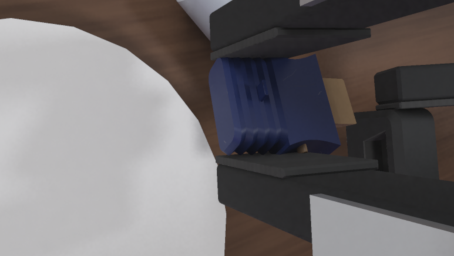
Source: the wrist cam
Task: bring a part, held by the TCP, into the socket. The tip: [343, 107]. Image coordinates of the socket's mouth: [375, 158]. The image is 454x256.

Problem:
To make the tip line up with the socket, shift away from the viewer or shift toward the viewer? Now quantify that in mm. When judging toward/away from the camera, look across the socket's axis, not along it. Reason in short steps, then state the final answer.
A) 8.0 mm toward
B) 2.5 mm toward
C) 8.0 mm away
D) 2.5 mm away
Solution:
Tip at [343, 107], socket at [375, 158]
Gap along the axis ≈ 18.9 mm
Pushed straight in, it lands at [392, 104]
Its miss has a component of 22.6 px toward the viewer
Scale that way ≈ 2.81 px/mm
Offset = 22.6 / 2.81 = 8.0 mm
=> C
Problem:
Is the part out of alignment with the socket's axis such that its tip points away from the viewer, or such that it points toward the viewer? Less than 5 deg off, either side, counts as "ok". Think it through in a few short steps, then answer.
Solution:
Tip at [343, 107]
30 mm back along its center line: [236, 104]
If it were straight, that would be at [249, 112]
The difference has a component of 14.5 px away from the viewer
At about 2.51 px/mm, that's 14.5 / 2.51 = 5.8 mm
Its tail end leans asin(5.8 / 30) = 11° that way, so its tip points toward the viewer
=> Toward
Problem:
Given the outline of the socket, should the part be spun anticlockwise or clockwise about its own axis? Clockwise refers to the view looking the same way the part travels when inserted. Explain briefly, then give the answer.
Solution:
Across its tip, its midline runs from [337, 87] to [349, 127]
Matched to the socket, that would run from [343, 84] to [344, 130]
So it's rolled about 25° anticlockwise
=> Clockwise
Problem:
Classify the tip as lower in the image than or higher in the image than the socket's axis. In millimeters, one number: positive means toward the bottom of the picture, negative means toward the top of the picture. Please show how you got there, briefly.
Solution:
Tip at [343, 107], socket at [375, 158]
Gap along the axis ≈ 18.9 mm
Pushed straight in, it lands at [392, 104]
Its miss has a component of 51.5 px toward the top of the picture
Scale that way ≈ 3.57 px/mm
Offset = 51.5 / 3.57 = 14.4 mm
=> -14.4
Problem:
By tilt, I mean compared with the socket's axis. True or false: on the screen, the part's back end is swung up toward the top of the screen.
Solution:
True
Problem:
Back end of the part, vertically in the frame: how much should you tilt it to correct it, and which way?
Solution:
5°, down
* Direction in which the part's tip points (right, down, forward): [0.93, 0.03, 0.38]
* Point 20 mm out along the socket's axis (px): [324, 164]
